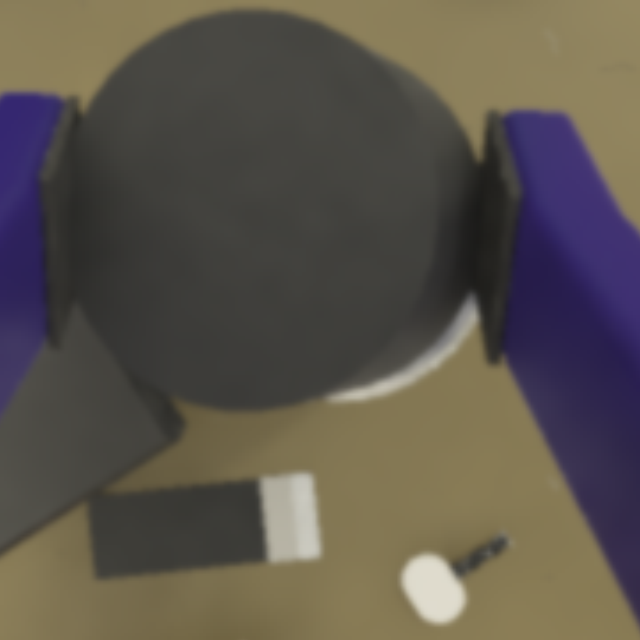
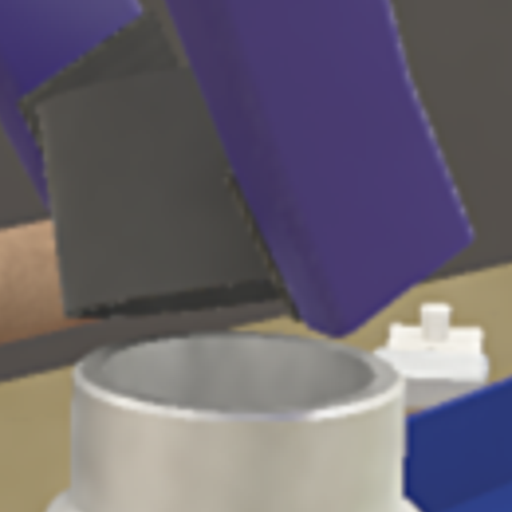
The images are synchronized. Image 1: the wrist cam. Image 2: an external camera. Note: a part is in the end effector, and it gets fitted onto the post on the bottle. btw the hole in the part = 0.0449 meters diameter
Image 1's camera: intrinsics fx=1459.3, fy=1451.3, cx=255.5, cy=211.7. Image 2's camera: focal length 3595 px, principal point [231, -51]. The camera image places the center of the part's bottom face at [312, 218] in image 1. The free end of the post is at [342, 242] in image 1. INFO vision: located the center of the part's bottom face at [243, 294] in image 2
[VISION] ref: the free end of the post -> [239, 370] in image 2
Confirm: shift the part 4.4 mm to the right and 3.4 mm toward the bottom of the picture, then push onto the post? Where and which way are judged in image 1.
Not yet. Swing the part's rear end 19° to the right and 2° toward the bottom of the picture, pivoting on its leading end. Then make that move, and guide it straight on.
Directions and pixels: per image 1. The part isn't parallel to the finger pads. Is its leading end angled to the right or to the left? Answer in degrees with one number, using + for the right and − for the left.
19
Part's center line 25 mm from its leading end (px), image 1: [248, 210]
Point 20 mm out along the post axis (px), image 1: [349, 244]
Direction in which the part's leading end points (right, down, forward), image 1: [0.35, 0.05, 0.94]
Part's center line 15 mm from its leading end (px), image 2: [228, 182]
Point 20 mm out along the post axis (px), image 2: [243, 221]
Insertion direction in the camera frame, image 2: [-0.03, 0.99, 0.14]
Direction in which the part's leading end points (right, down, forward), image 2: [0.13, 0.98, -0.16]
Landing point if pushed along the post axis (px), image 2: [241, 359]
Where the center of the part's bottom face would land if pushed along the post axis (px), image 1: [311, 219]
